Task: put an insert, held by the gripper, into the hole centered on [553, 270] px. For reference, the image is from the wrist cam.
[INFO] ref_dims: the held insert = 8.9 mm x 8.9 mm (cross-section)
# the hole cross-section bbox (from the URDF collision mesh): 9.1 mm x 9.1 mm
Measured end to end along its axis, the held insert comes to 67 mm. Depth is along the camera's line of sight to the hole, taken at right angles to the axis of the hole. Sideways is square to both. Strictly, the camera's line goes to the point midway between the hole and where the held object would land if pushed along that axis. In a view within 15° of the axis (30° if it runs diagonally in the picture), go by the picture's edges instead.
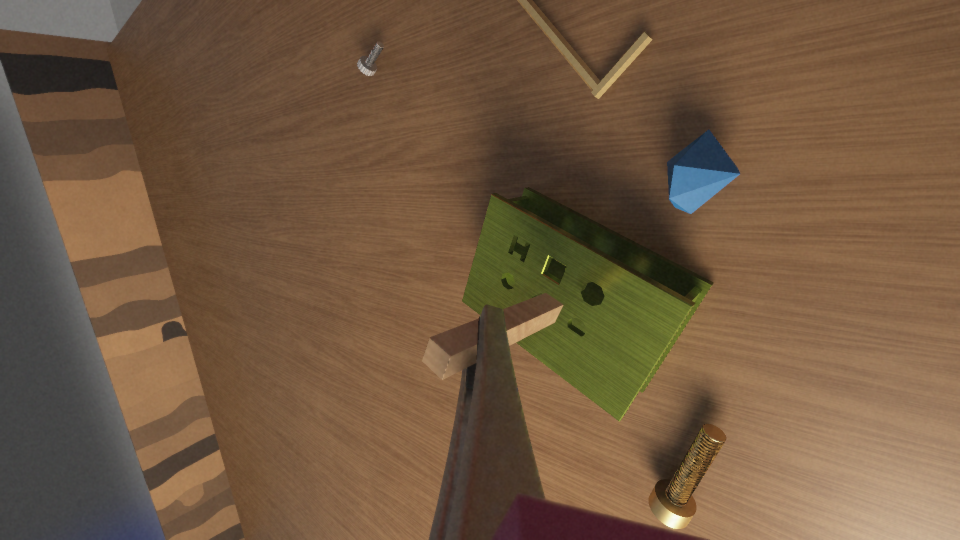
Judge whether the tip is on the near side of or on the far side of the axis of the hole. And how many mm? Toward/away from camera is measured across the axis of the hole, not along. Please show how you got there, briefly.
Tip at (550, 307), hole at (553, 270)
Gap along the axis ≈ 16.5 mm
Pushed straight in, it lands at (570, 295)
Its miss has a component of 2.3 px to the near side
Scale that way ≈ 1.91 px/mm
Offset = 2.3 / 1.91 = 1.2 mm
Final answer: 1.2 mm to the near side
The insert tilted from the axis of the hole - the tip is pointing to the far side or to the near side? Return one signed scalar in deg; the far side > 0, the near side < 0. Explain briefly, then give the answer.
If it were straight, the insert would be seen about 37° from end-on
It's seen about 32° from end-on
Its rear end leans 37 - 32 = 5° to the near side, so its tip points to the far side
Final answer: 5
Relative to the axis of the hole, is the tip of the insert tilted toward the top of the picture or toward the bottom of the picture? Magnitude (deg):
4 degrees down
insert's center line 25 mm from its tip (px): (516, 322)
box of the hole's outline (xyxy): [542, 256, 565, 283]
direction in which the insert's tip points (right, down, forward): [0.62, -0.15, 0.77]
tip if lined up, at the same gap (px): (532, 279)
